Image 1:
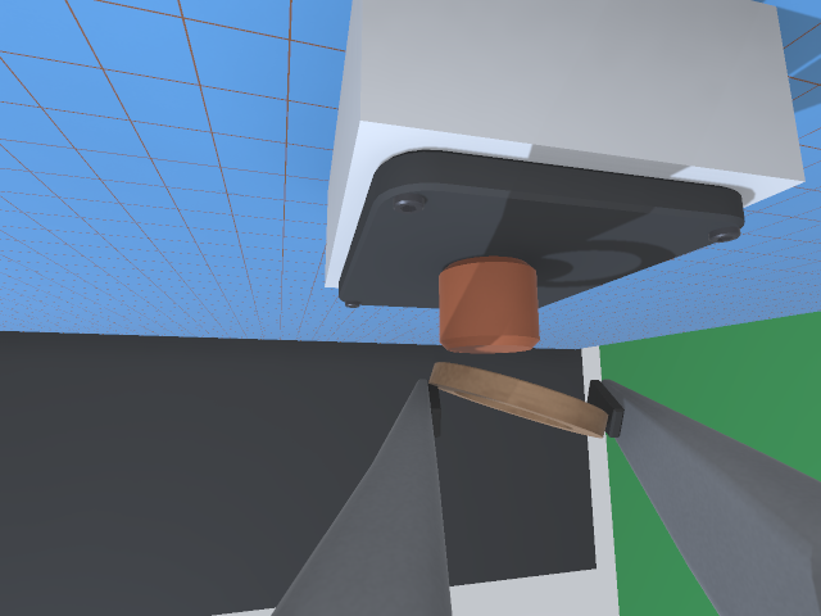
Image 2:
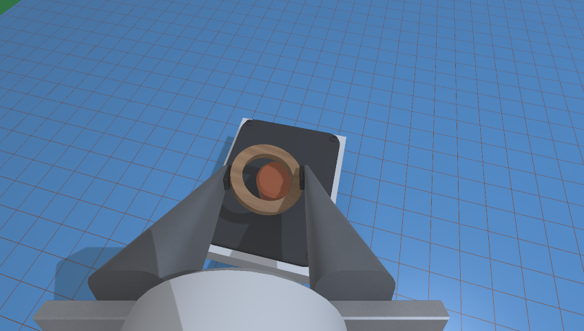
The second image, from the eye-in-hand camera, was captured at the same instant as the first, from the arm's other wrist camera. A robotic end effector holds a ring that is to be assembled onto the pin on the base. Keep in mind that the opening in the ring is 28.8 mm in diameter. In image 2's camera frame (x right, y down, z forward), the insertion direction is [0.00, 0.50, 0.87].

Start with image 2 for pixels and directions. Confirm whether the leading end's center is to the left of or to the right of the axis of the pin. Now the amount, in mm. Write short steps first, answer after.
Leading end at (266, 180), pin at (276, 177)
Gap along the axis ≈ 10.2 mm
Pushed straight on, it lands at (267, 187)
Its miss has a component of 10.2 px to the left
Scale that way ≈ 1.66 px/mm
Offset = 10.2 / 1.66 = 6.1 mm
So: 6.1 mm left
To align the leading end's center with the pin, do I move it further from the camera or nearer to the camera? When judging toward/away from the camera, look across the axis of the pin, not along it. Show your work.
Image 2: leading end at (266, 180), pin at (276, 177)
Image 1: leading end at (516, 388), pin at (489, 349)
Let g be the gap along the axis, d the offset away from image 2's camera, and s the offset to the right in image 2
s ≈ -6.2 mm
In image 2 it looks -0.9 mm out along the axis: 0.46 g + 0.89 d + 0.04 s = -0.9
In image 1 it looks 9.5 mm out along the axis: 1.0 g + 0.1 d = 9.5
Solving: g = 10.1 mm, d = -6.0 mm
So: further
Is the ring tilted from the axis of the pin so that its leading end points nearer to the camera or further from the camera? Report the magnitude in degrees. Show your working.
Leading end at (266, 180)
10 mm back along its center line: (270, 172)
If it were straight, that would be at (264, 171)
The difference has a component of 1.0 px nearer to the camera
At about 1.64 px/mm, that's 1.0 / 1.64 = 0.6 mm
Its rear end leans asin(0.6 / 10) = 3° that way, so its leading end points further from the camera
So: 3° further
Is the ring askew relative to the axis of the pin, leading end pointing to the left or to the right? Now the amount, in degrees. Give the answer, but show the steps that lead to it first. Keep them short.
Leading end at (266, 180)
10 mm back along its center line: (270, 172)
If it were straight, that would be at (264, 171)
The difference has a component of 5.6 px to the right
At about 1.88 px/mm, that's 5.6 / 1.88 = 3.0 mm
Its rear end leans asin(3.0 / 10) = 17° that way, so its leading end points to the left
So: 17° left
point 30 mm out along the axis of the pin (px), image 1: (492, 470)
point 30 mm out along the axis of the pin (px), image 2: (273, 150)
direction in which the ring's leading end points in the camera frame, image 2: [-0.31, 0.46, 0.83]
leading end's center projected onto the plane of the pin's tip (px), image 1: (515, 346)
